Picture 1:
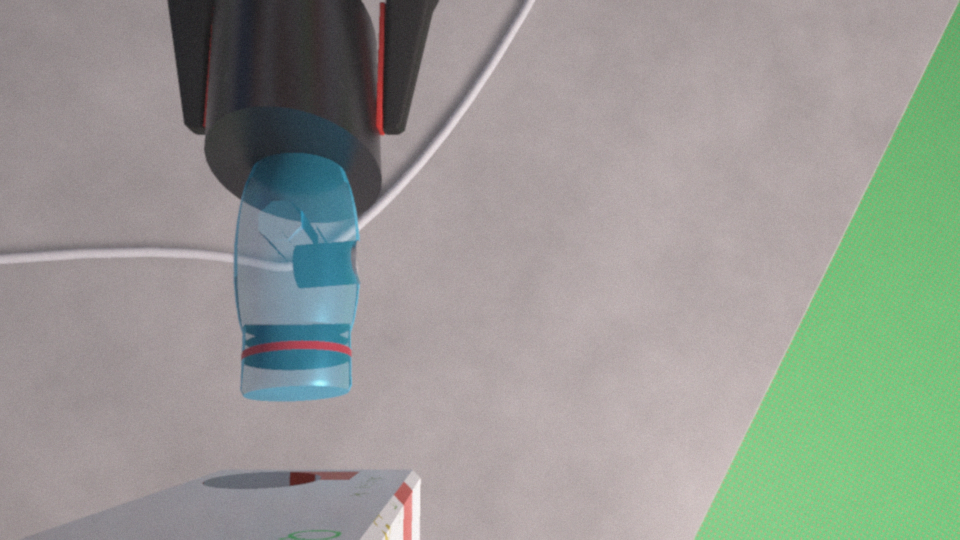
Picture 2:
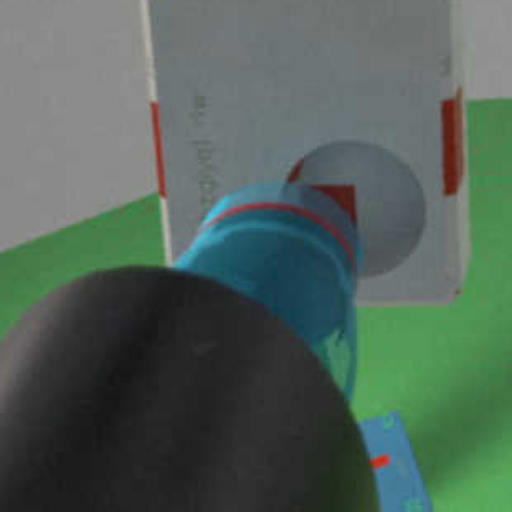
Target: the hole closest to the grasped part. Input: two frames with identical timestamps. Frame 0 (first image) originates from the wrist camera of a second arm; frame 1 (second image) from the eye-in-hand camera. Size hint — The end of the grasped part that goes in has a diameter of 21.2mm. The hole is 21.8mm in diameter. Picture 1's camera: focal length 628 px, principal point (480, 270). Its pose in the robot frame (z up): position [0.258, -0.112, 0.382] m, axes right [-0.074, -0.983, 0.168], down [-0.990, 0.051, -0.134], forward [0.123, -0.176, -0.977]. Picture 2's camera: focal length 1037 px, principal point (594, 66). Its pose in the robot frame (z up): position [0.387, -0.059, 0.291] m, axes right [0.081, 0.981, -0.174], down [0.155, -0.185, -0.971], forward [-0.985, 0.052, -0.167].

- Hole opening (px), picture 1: (263, 479)
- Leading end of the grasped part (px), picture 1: (297, 394)
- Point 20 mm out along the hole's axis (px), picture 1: (269, 375)
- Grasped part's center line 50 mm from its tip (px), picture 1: (299, 168)
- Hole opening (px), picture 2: (353, 210)
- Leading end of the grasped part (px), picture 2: (282, 249)
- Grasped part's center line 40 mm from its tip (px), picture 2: (204, 461)
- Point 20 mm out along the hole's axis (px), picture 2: (319, 263)
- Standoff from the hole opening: 16.3 mm
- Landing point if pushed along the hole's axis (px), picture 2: (313, 208)
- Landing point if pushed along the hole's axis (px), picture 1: (292, 479)

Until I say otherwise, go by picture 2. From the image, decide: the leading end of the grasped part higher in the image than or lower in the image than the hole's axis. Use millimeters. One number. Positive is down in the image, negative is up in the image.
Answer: -0.4

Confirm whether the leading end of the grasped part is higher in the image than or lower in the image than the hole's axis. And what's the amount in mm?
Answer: Higher, 0.4 mm

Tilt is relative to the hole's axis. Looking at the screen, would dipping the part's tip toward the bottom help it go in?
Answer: Yes

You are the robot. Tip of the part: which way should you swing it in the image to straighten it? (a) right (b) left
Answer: a

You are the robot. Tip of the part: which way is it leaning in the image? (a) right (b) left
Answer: b

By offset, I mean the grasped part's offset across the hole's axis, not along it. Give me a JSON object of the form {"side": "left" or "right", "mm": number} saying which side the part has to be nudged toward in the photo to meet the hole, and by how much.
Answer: {"side": "right", "mm": 5.9}

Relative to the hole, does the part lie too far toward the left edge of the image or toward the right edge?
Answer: It lies too far toward the left edge.

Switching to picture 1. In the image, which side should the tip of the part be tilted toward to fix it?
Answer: Left
